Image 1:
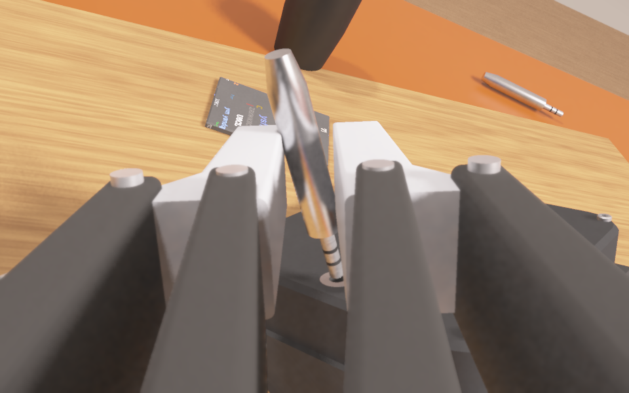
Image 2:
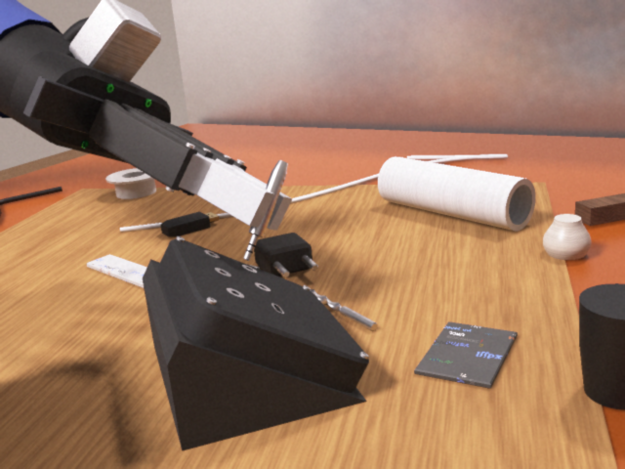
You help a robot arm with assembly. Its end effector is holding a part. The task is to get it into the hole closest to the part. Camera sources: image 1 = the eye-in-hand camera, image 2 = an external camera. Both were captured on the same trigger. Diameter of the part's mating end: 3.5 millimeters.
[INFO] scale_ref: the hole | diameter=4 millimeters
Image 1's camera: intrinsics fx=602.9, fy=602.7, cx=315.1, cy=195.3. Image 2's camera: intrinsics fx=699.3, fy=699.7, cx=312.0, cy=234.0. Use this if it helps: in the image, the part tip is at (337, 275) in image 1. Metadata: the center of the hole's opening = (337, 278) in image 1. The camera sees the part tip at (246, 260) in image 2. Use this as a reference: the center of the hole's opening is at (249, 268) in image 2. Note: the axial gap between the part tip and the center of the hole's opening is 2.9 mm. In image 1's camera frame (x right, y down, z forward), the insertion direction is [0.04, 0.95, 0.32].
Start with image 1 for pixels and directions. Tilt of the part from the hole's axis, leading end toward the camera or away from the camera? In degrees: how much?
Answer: 12.5 degrees away
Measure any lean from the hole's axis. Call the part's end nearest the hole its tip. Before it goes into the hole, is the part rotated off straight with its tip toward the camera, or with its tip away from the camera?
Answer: It's rotated with its tip away from the camera.
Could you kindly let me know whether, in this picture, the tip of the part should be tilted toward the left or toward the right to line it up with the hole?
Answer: The tip should be tilted toward the left.
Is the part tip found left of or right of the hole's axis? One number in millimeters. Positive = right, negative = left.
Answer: 0.1
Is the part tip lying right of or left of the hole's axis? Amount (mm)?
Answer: 0.1 mm right
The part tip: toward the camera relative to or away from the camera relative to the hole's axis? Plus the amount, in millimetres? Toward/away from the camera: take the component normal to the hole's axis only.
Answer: 3.9 mm toward
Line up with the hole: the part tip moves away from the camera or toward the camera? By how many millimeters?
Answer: 3.9 mm away
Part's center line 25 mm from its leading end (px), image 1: (313, 186)
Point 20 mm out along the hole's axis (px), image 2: (266, 234)
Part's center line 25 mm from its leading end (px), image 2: (263, 215)
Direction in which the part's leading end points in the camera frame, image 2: [-0.34, 0.93, -0.13]
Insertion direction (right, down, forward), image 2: [-0.44, 0.89, 0.13]
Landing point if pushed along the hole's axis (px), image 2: (243, 265)
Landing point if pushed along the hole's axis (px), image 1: (337, 286)
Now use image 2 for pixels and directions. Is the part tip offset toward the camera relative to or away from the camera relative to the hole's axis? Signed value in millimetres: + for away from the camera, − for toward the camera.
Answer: 1.8
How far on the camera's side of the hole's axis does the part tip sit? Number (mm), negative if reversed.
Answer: -1.8
